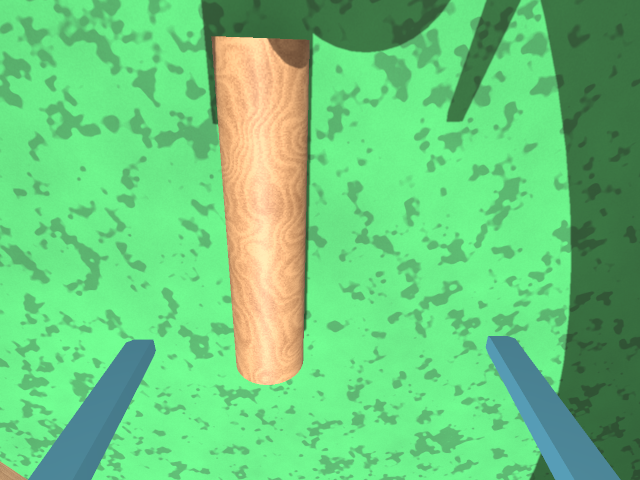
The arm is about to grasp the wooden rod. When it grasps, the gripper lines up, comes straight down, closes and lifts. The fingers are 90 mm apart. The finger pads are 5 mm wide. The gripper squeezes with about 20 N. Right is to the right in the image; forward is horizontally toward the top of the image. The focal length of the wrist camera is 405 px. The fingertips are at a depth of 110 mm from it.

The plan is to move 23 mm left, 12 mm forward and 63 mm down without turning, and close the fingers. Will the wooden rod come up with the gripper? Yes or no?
No

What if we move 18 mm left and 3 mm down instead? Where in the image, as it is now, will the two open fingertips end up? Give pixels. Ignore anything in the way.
(93, 337) and (417, 334)

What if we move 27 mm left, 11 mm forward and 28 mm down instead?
(94, 259) and (375, 256)
